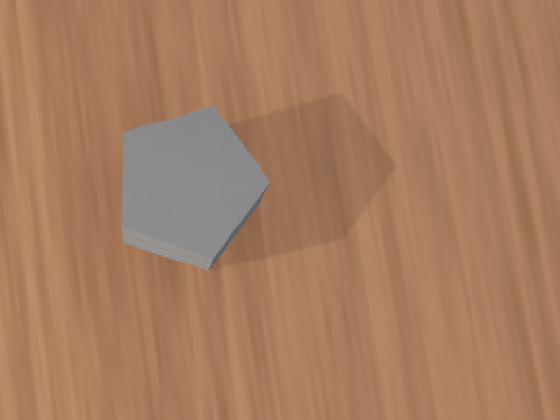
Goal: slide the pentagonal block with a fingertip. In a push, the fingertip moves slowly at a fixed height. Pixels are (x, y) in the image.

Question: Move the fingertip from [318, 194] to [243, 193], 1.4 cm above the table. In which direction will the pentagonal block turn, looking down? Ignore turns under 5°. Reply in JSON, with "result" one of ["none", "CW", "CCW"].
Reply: {"result": "none"}
